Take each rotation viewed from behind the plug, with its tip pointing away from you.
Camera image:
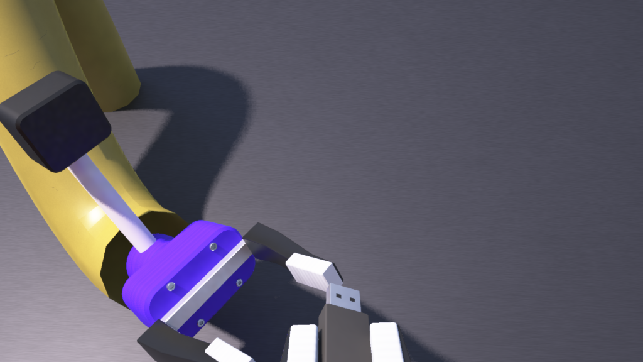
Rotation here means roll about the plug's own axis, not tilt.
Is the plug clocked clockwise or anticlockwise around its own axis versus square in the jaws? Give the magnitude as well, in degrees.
Clockwise, 23°
